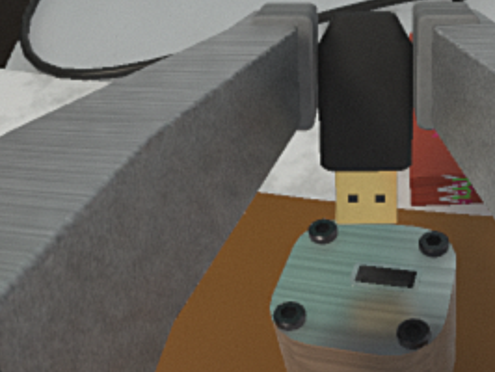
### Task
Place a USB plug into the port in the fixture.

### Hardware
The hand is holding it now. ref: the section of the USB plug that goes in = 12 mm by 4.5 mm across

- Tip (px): [366, 219]
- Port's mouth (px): [385, 276]
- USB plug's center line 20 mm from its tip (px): [365, 126]
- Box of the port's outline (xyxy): [354, 264, 417, 288]
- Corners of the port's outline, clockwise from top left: [359, 264], [417, 271], [413, 288], [354, 281]
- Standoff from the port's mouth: 13 mm
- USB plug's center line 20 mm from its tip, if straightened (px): [358, 142]
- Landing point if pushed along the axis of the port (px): [371, 263]
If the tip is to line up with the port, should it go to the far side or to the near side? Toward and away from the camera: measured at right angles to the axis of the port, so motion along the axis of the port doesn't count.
Near side
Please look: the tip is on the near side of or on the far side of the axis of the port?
Far side
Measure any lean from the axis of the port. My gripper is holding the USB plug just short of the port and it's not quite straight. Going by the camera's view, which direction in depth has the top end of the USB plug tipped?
Away from the camera
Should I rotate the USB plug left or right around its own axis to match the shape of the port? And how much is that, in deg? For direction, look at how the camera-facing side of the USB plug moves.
14.2 degrees left
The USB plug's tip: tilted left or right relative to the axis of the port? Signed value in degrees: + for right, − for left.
-4.7
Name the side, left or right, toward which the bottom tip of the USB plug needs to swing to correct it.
right
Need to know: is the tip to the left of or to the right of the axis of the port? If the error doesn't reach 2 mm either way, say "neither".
Left
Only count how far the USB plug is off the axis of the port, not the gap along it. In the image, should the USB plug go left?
No
